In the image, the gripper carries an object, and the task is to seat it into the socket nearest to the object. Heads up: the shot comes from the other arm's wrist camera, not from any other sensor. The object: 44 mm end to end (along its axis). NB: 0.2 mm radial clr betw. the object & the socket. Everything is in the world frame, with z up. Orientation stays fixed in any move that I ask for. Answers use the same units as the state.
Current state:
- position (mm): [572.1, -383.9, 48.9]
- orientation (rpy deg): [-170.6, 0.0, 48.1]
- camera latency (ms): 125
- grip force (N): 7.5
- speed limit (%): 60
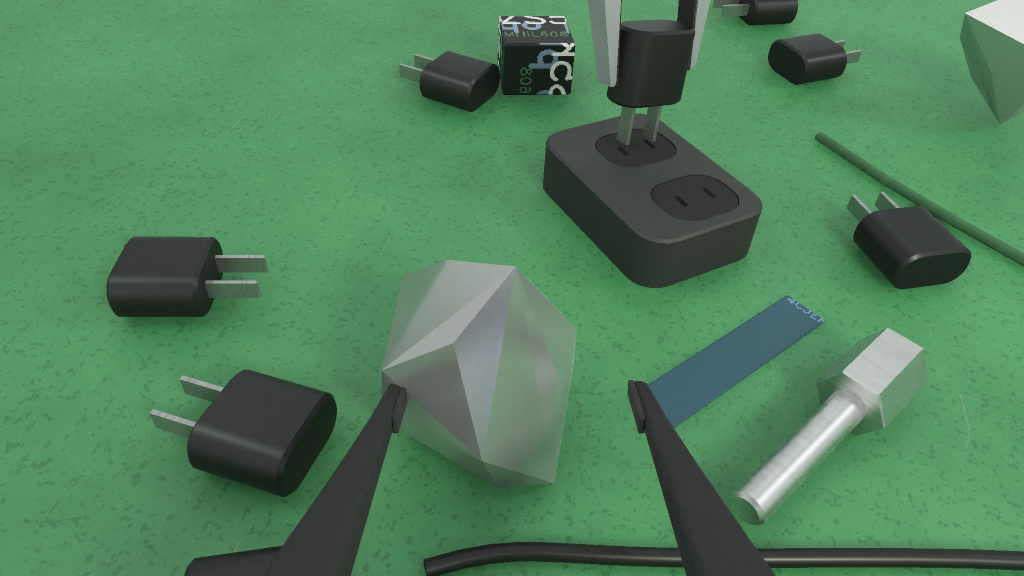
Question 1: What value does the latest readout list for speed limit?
60%
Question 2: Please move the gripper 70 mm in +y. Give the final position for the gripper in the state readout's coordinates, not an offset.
[572.1, -313.9, 48.9]
